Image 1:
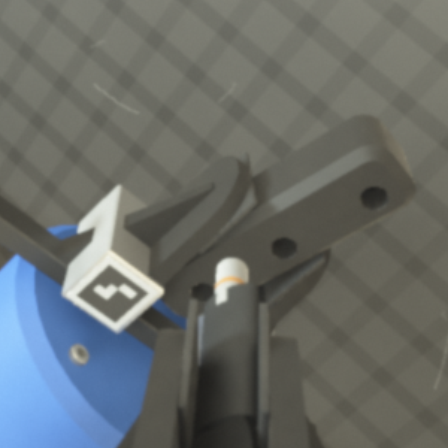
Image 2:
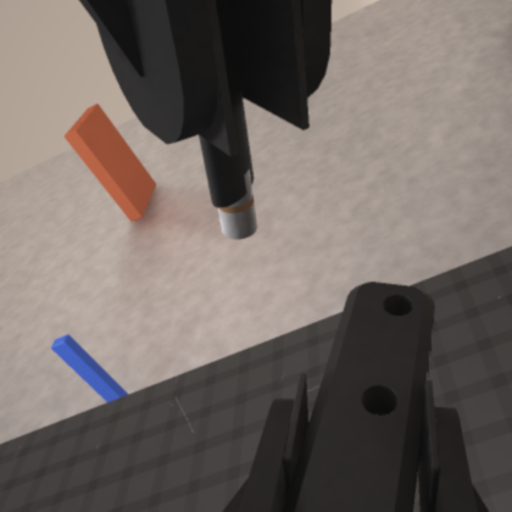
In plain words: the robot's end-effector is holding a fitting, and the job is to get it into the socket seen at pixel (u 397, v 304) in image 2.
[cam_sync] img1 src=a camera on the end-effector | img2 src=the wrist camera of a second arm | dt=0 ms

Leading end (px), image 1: (232, 269)
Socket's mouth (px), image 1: (374, 198)
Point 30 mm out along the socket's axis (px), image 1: (399, 297)
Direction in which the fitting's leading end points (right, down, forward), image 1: [0.09, -0.46, 0.88]
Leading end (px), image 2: (240, 229)
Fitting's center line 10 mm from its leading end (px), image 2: (230, 173)
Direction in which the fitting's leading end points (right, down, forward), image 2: [0.04, 0.82, 0.57]
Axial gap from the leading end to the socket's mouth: 30.7 mm
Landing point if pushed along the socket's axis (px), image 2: (262, 364)
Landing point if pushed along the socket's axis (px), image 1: (237, 174)

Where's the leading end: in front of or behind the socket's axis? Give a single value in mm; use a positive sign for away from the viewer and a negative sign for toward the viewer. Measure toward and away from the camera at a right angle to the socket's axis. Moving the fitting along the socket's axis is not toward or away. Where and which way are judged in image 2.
-13.5

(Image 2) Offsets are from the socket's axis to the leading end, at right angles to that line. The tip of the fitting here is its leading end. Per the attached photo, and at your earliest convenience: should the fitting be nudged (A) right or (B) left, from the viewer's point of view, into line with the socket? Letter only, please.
A

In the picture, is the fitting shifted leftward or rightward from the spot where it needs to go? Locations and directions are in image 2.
It's shifted leftward.

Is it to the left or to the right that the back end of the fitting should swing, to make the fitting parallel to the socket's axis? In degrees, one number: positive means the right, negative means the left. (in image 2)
0

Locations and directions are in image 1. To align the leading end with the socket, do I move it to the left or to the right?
Right

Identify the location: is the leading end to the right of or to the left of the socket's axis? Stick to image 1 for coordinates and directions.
Left
